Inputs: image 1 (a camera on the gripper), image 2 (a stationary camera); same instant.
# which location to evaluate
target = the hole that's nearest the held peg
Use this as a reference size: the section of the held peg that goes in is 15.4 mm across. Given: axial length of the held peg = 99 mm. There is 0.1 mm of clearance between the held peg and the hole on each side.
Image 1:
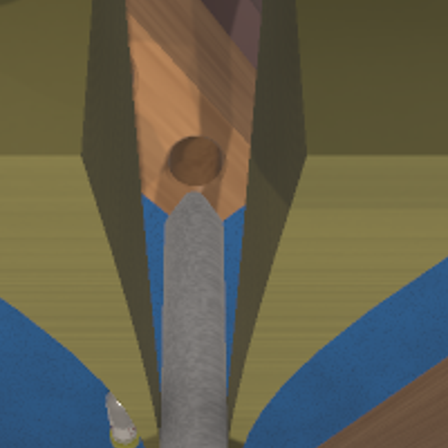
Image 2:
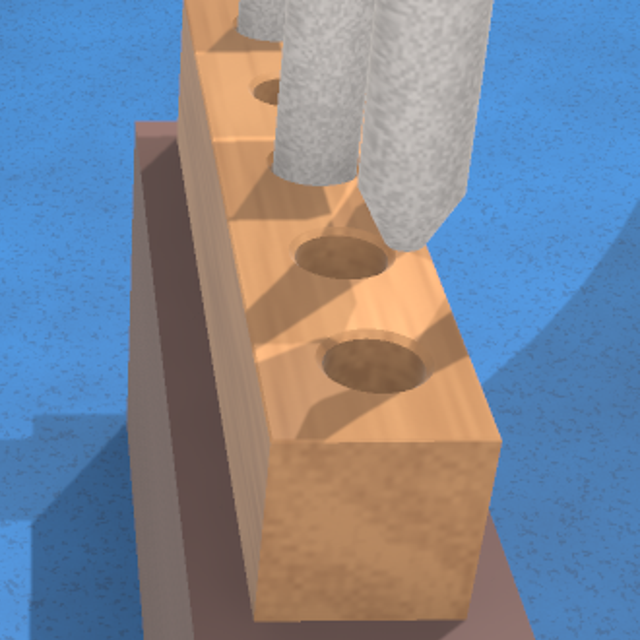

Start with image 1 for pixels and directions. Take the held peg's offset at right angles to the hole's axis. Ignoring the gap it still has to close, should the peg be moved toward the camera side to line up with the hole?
No
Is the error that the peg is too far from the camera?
No
